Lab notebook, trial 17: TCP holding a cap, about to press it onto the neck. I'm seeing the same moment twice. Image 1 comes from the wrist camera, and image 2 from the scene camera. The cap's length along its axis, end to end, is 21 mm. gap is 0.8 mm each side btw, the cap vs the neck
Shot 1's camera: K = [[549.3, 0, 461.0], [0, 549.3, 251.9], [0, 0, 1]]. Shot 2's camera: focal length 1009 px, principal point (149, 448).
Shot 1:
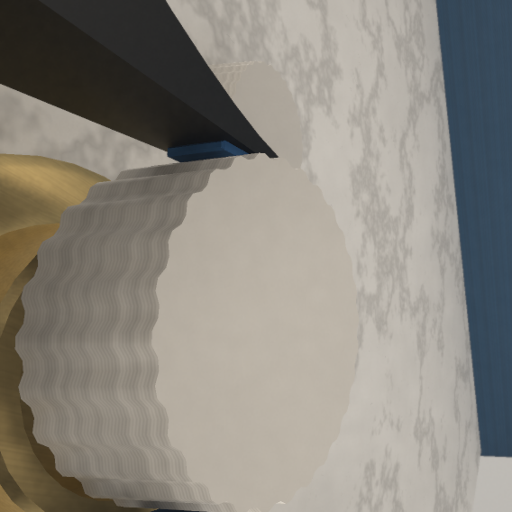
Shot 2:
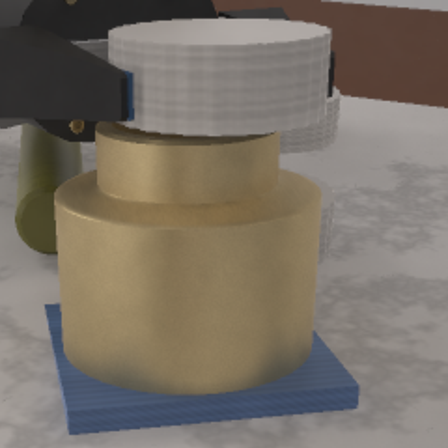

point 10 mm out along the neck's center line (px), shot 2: (187, 83)
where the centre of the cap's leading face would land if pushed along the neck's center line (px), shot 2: (217, 122)
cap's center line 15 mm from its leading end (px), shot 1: (255, 326)
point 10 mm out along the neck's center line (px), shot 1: (196, 365)
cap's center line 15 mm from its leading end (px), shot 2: (218, 54)
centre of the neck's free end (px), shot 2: (187, 121)
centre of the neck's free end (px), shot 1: (145, 366)
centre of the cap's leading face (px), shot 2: (217, 113)
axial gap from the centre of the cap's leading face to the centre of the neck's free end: 2.3 mm
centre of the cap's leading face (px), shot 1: (181, 329)

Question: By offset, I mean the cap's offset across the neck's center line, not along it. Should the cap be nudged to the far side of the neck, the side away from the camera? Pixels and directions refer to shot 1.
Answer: No

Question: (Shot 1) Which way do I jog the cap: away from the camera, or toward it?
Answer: toward

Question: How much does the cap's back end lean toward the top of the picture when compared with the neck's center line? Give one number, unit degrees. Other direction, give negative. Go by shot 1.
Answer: 0
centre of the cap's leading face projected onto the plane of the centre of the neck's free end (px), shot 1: (170, 329)
